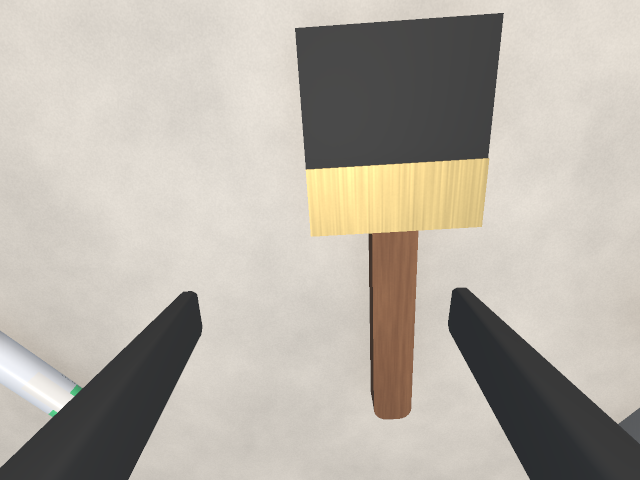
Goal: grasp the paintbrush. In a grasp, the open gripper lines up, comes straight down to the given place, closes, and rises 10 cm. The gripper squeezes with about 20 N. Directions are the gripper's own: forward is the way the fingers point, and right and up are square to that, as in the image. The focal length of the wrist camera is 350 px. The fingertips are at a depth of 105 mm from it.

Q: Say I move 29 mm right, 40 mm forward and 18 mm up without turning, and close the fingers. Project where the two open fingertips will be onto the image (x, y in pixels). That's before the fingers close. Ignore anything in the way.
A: (300, 213) and (493, 210)

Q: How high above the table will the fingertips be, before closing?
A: 10 mm

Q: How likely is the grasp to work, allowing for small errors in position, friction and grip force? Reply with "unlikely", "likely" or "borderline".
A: likely
